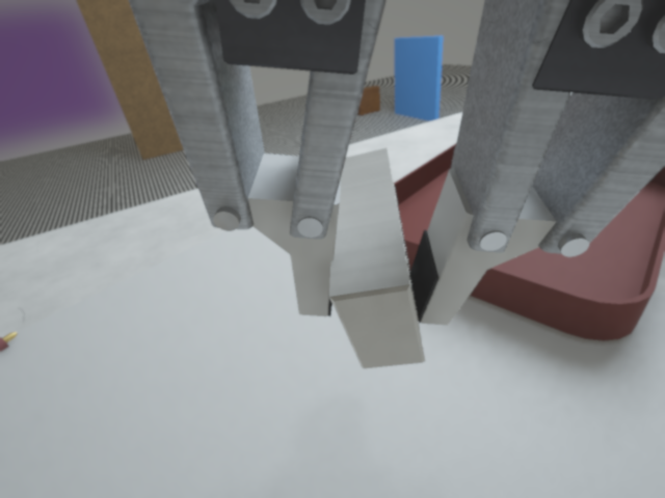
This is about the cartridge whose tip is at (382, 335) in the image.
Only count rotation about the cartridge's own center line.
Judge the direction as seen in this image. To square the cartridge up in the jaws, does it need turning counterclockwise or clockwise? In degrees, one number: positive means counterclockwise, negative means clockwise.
-20
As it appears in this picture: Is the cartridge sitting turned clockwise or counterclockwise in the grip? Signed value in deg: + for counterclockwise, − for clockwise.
20
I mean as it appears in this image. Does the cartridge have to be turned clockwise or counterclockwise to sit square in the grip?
clockwise
